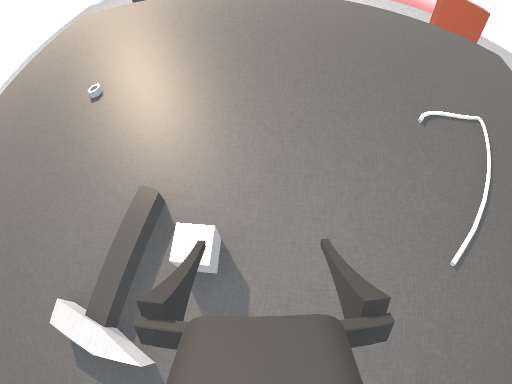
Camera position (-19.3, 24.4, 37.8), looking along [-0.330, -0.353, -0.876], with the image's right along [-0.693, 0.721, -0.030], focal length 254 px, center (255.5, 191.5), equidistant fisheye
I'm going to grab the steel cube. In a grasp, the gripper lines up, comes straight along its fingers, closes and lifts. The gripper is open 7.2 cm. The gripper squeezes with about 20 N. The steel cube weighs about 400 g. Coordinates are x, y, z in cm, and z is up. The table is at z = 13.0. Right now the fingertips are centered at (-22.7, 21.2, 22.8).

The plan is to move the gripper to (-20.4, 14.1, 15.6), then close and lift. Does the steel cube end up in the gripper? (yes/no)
yes

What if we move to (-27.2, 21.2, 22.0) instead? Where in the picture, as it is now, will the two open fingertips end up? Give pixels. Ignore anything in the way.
(256, 201) and (355, 199)
